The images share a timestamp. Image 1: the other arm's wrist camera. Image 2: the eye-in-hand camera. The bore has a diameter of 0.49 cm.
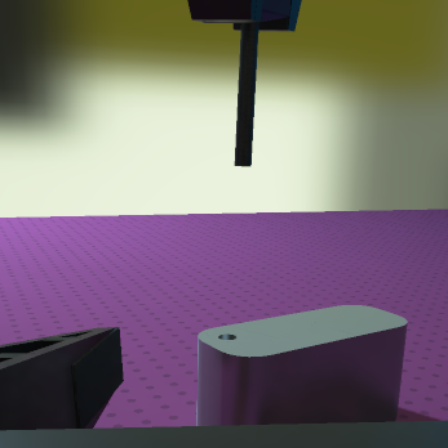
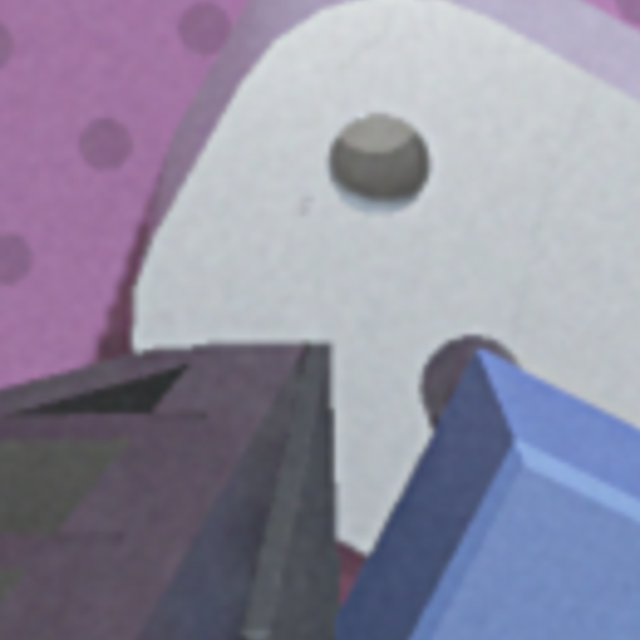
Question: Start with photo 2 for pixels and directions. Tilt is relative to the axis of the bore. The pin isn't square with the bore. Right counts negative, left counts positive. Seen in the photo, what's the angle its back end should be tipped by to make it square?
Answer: 3°
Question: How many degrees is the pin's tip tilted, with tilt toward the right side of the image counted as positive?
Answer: -3°
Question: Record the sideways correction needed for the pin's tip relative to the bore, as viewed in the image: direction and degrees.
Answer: Right, 3°
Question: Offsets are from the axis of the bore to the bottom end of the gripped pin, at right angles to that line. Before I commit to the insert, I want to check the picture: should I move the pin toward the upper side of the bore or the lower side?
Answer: Move it toward the upper side in the picture.
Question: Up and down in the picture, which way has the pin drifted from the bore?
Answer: Down
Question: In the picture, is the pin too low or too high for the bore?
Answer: It's too low in the picture.
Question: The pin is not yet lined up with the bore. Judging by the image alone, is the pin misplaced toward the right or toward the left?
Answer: Toward the right
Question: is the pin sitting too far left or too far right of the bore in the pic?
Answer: too far right
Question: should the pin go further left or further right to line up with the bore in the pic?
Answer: further left
